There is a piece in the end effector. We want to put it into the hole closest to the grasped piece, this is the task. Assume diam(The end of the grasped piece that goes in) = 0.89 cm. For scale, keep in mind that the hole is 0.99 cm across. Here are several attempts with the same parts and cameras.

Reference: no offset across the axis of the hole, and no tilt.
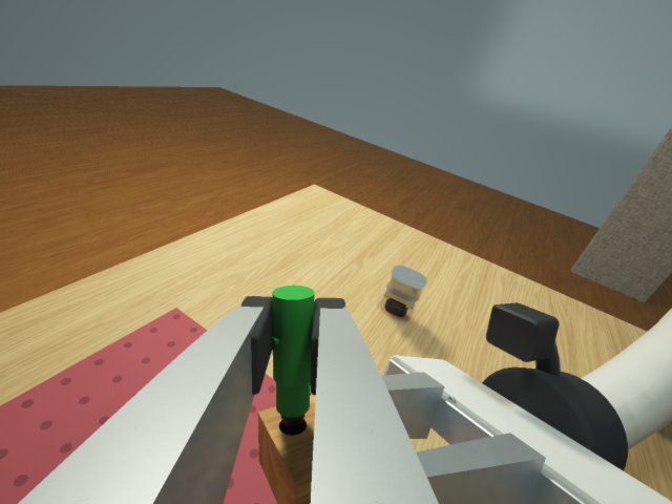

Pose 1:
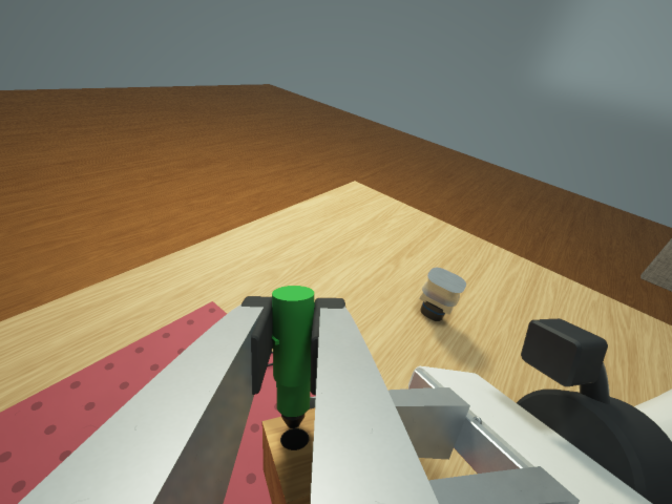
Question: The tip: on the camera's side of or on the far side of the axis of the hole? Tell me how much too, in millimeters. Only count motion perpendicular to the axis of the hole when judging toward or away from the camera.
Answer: Far side, 6 mm
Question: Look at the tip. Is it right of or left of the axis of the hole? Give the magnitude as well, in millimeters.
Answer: Left, 1 mm

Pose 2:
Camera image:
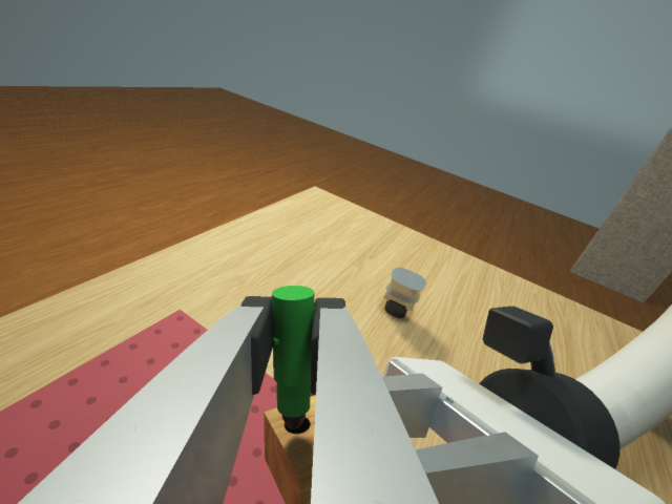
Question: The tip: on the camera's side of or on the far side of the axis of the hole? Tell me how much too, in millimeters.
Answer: Camera's side, 6 mm
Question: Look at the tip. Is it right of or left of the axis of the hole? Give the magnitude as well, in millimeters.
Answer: Left, 1 mm

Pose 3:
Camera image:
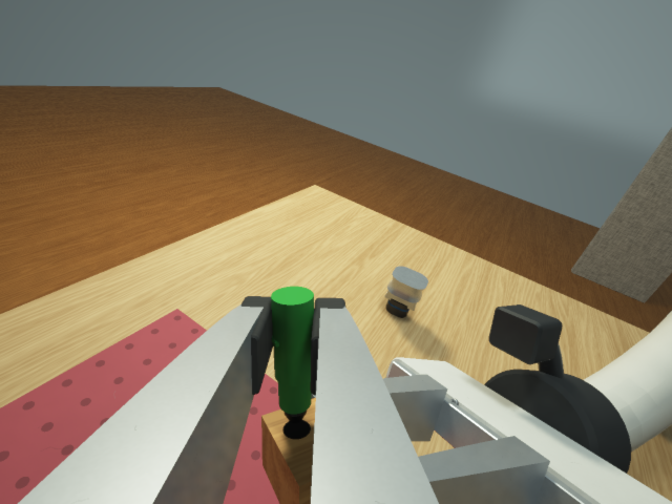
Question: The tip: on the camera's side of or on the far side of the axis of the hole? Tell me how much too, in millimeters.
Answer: Far side, 5 mm
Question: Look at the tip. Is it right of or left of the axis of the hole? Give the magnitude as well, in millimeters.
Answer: 0 mm

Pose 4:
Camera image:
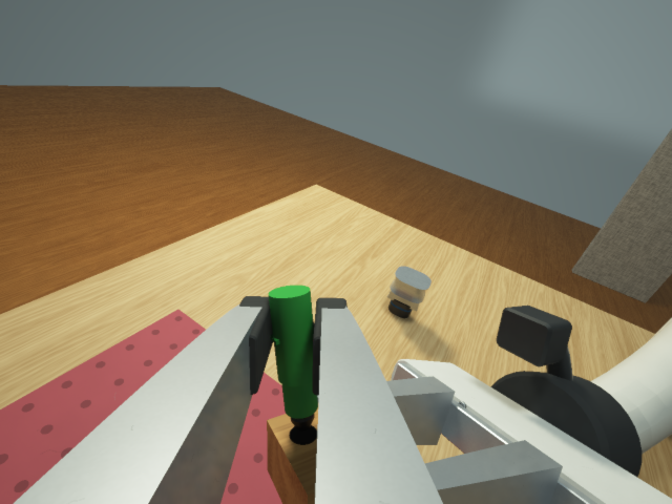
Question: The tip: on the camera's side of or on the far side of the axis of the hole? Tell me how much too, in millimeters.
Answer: Far side, 3 mm
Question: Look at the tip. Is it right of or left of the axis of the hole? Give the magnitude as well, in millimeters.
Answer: 0 mm

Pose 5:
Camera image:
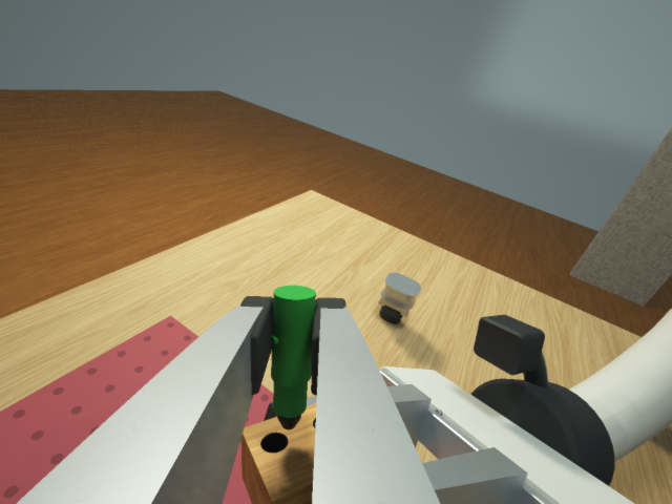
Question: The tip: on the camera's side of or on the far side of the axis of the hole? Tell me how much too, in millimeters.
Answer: Camera's side, 1 mm
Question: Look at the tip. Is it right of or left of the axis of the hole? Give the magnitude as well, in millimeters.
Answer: Right, 5 mm
